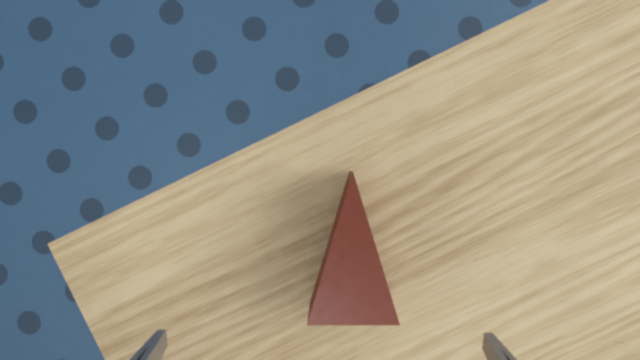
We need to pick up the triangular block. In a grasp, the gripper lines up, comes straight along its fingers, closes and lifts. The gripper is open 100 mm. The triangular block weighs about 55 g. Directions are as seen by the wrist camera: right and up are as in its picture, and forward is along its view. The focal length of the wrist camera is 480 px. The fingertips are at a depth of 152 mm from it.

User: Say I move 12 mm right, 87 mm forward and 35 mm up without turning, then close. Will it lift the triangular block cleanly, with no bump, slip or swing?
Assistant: Yes
